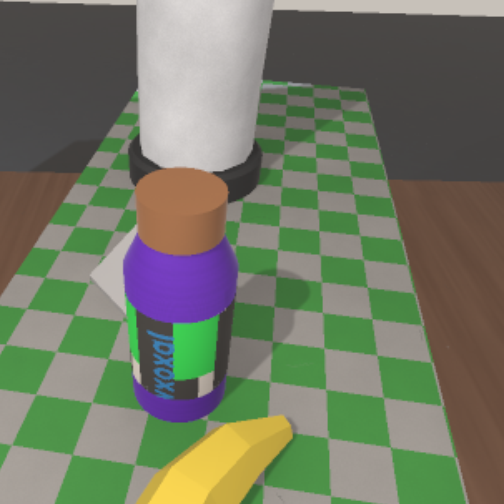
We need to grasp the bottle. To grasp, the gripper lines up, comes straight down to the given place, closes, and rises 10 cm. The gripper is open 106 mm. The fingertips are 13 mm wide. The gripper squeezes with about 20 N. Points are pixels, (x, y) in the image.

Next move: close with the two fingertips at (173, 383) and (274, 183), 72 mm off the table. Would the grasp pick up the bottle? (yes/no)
no
